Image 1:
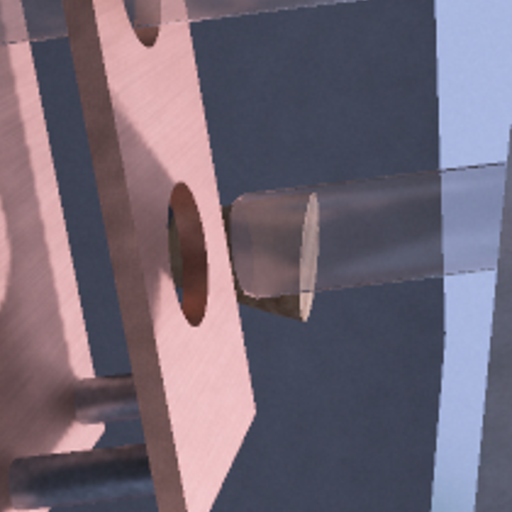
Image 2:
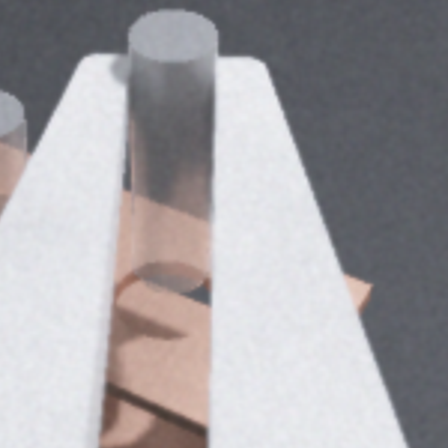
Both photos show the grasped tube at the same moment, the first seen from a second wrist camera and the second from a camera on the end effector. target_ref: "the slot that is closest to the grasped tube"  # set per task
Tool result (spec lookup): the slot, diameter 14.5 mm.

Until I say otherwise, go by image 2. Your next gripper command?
It's lined up and straight, so slide it straight in.
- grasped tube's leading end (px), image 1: [242, 246]
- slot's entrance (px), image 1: [188, 254]
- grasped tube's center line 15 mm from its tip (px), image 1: [391, 228]
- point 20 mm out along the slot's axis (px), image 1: [389, 230]
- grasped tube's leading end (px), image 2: [171, 268]
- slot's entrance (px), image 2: [166, 299]
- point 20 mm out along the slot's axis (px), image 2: [167, 189]
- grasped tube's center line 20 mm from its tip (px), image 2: [172, 154]
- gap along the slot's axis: 5.1 mm
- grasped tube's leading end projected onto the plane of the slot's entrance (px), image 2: [171, 295]
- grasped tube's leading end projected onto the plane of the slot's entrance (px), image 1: [191, 252]
